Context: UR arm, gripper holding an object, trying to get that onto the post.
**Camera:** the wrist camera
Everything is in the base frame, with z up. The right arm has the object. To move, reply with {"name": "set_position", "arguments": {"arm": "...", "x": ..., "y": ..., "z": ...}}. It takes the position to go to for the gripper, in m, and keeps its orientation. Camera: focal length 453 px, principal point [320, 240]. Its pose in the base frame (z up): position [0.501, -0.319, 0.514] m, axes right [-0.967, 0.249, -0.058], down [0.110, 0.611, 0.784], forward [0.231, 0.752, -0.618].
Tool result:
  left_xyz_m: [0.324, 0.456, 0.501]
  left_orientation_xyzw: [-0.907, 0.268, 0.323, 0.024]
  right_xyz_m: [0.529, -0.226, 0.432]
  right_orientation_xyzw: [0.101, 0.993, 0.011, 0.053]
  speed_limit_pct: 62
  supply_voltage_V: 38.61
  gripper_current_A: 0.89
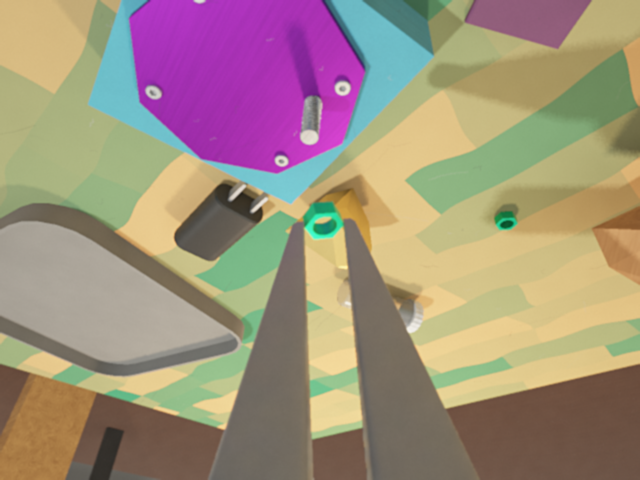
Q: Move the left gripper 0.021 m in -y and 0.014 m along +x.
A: {"name": "set_position", "arguments": {"arm": "left", "x": 0.338, "y": 0.435, "z": 0.501}}

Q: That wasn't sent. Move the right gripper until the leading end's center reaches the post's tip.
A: {"name": "set_position", "arguments": {"arm": "right", "x": 0.534, "y": -0.230, "z": 0.402}}

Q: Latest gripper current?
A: 0.89 A
